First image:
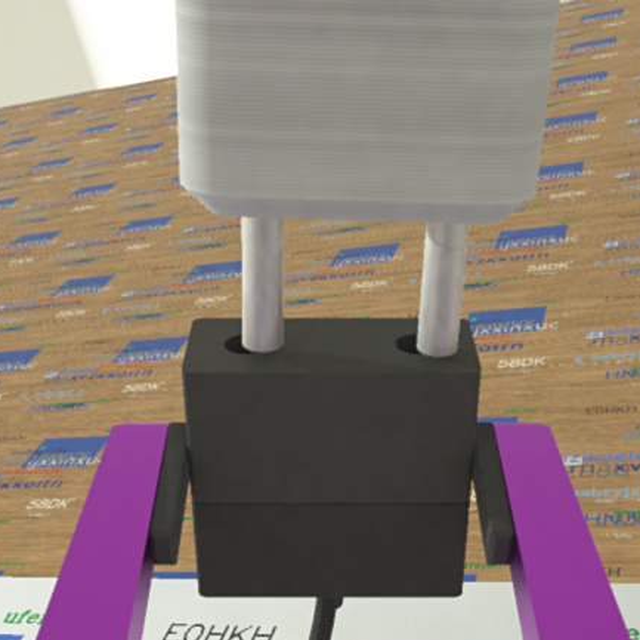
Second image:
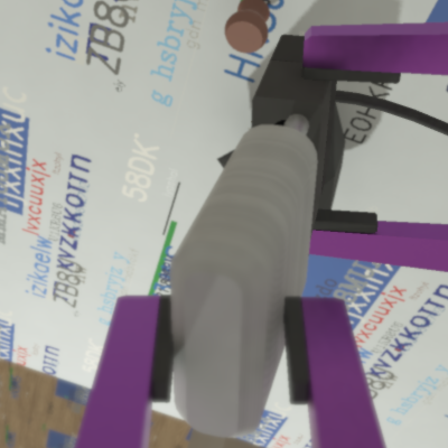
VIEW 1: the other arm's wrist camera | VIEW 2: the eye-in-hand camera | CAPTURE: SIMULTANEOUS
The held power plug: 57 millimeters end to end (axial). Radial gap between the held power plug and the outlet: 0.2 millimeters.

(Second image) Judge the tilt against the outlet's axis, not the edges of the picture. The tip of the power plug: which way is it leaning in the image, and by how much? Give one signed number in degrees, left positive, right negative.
-3°

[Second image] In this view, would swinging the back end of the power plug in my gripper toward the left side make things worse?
Yes

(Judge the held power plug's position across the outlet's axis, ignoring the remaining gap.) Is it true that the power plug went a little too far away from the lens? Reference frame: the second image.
No

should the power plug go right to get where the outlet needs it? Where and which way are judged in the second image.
no

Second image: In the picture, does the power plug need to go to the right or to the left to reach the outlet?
It needs to go to the left.

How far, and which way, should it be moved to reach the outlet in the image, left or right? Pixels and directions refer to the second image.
1.9 mm left
